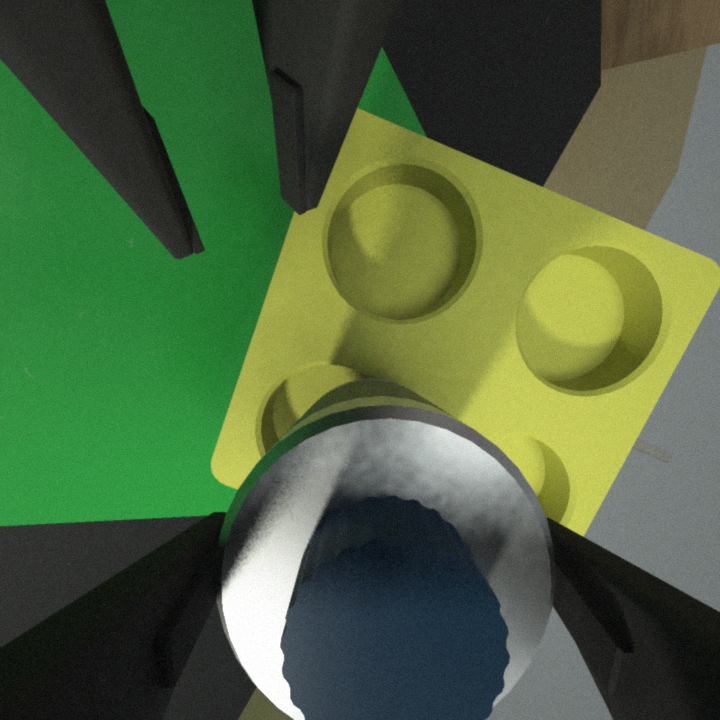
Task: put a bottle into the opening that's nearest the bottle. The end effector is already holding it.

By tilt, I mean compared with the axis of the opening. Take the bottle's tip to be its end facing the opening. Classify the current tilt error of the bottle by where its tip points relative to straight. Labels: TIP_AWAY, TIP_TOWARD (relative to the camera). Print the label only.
TIP_AWAY
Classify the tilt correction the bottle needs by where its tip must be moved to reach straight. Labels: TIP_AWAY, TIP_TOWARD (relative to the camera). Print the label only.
TIP_TOWARD
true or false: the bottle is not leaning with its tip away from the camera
false
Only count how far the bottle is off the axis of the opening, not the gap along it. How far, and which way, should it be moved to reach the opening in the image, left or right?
18 mm left
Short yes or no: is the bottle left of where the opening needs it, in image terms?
No
